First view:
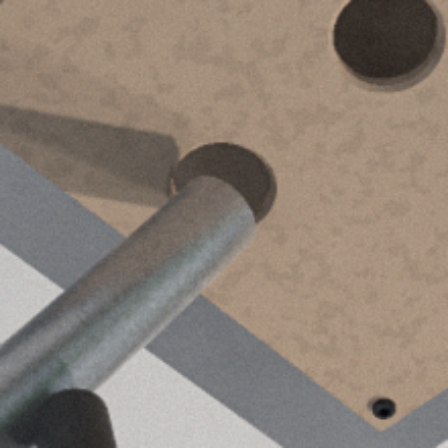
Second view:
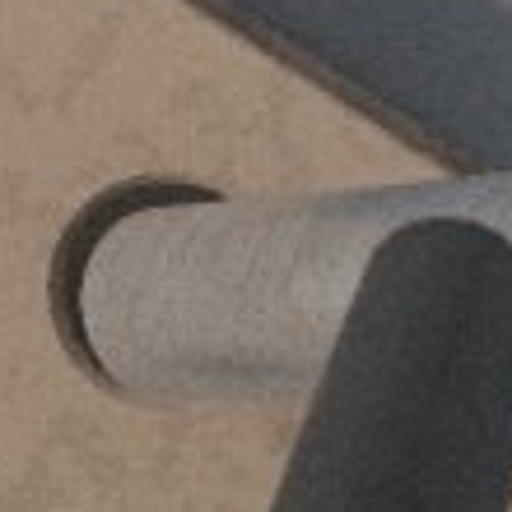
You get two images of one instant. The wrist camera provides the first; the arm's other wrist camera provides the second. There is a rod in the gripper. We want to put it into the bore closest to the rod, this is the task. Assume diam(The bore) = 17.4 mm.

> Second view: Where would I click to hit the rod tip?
(167, 303)
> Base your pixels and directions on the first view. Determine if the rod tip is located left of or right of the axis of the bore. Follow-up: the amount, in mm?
0.0 mm
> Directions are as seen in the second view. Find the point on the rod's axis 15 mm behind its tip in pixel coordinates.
(276, 300)
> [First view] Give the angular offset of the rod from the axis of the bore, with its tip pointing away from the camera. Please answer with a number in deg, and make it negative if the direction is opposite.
-7
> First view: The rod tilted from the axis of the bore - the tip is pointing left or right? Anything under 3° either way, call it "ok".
Right
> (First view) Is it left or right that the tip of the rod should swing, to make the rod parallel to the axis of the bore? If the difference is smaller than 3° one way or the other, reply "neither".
Left
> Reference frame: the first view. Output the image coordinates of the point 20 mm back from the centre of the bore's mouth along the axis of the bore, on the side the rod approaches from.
(218, 260)
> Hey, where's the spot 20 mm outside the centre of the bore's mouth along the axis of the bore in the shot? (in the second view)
(161, 349)
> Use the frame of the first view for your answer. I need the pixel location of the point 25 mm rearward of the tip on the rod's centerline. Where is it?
(125, 300)
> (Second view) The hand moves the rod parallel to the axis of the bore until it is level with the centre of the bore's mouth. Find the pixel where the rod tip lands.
(170, 287)
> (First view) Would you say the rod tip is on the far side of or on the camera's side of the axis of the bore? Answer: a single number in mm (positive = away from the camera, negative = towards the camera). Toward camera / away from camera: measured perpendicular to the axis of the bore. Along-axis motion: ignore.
+0.5
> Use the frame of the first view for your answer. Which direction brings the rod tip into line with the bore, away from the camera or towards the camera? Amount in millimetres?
0.5 mm towards
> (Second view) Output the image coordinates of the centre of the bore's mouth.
(171, 293)
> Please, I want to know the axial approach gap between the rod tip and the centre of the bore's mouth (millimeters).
6.6
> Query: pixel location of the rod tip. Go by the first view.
(220, 213)
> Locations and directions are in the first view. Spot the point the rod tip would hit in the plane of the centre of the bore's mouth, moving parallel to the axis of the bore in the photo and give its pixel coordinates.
(221, 191)
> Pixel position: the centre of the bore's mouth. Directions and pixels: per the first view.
(221, 188)
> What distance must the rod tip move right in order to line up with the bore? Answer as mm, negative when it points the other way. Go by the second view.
0.0
